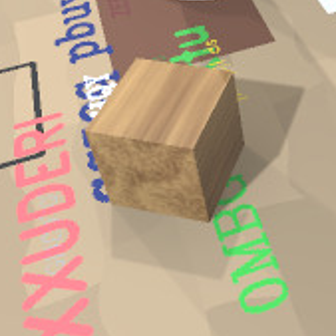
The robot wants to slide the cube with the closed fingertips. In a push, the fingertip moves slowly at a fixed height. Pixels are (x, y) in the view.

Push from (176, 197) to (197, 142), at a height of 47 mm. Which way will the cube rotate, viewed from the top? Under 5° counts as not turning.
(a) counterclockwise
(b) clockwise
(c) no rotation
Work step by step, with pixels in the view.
In the view, it goes mostly up.
The center of mass is at (171, 138). Projected to the push's height, it's at (164, 107).
The push's line passes right of the center of mass.
Pushing up, right of the center of mass, turns it counterclockwise.
Answer: a
